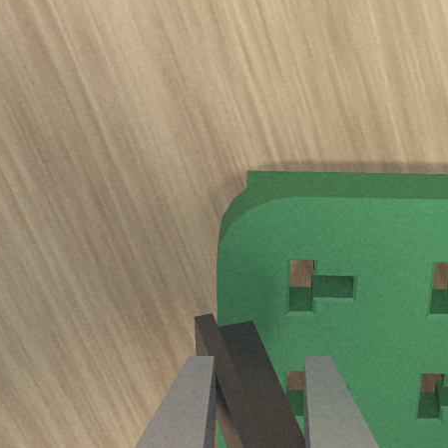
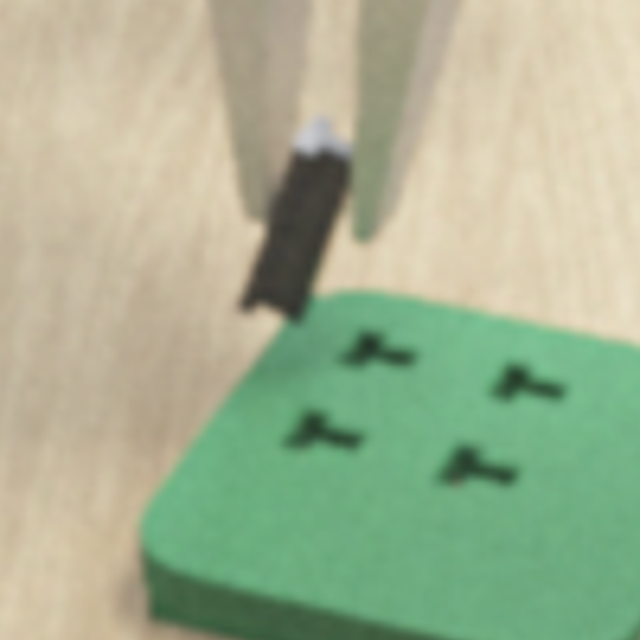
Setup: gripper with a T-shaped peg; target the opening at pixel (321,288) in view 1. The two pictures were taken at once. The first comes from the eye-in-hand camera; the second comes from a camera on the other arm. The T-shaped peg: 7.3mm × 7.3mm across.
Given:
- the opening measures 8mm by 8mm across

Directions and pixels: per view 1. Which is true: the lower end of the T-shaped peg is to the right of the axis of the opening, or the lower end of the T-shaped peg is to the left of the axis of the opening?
left
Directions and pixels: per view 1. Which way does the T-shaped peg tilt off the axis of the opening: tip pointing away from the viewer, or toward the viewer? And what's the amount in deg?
toward, 1 deg
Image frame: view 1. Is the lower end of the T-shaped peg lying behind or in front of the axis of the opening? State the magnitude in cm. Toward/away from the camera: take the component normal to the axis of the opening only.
behind, 0.31 cm
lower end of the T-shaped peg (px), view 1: (224, 334)
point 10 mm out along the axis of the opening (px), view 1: (324, 340)
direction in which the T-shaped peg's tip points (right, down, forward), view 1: [-0.29, -0.52, 0.81]
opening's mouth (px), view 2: (381, 352)
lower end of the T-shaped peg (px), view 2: (274, 307)
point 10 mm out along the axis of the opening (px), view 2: (384, 278)
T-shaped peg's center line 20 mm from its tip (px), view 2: (324, 171)
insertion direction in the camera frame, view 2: [-0.03, 0.85, 0.53]
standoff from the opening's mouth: 0.52 cm
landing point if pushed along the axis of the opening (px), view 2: (274, 345)
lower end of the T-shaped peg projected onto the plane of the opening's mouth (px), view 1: (225, 307)
